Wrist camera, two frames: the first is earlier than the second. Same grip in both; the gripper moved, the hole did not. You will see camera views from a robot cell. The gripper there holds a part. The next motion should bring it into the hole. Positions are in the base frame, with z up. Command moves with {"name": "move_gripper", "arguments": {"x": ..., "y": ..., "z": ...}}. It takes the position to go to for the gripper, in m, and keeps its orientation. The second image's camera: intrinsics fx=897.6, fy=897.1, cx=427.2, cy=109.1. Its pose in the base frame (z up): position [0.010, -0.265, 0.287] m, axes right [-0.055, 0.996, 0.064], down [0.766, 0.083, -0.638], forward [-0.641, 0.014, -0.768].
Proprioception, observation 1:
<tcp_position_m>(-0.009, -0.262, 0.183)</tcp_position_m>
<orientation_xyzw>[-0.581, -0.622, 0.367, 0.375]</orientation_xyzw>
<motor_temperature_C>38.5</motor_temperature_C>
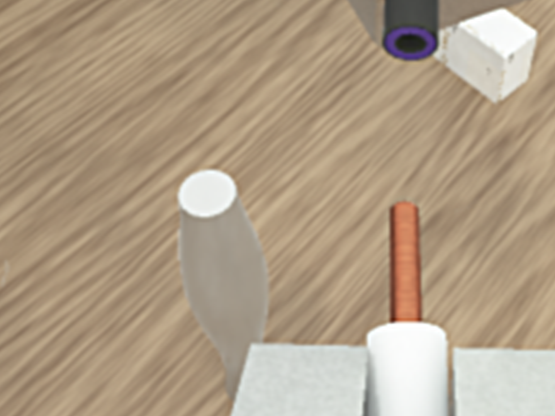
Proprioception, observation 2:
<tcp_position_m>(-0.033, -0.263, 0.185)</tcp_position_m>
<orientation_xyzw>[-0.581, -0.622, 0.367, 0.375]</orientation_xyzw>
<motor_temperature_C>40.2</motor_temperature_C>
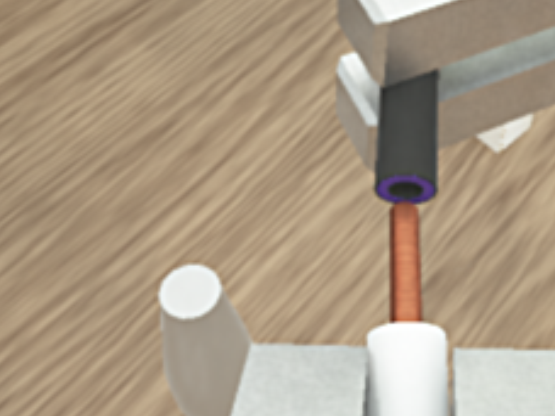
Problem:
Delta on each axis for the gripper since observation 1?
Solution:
(-0.024, -0.001, 0.002)
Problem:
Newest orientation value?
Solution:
[-0.581, -0.622, 0.367, 0.375]
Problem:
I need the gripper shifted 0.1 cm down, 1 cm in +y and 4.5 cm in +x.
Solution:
{"name": "move_gripper", "arguments": {"x": 0.012, "y": -0.253, "z": 0.184}}
